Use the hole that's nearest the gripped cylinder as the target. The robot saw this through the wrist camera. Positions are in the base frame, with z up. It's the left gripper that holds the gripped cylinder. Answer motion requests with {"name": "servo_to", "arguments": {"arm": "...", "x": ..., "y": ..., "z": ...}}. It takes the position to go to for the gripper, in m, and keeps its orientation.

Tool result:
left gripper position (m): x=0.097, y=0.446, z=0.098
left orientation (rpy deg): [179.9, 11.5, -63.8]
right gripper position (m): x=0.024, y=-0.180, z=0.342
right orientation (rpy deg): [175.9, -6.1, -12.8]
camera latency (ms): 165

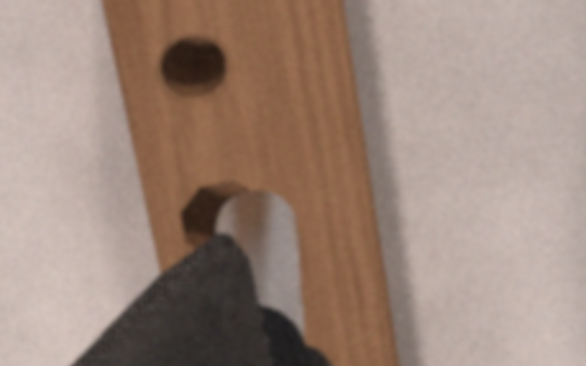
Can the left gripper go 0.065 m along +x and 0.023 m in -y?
{"name": "servo_to", "arguments": {"arm": "left", "x": 0.162, "y": 0.423, "z": 0.098}}
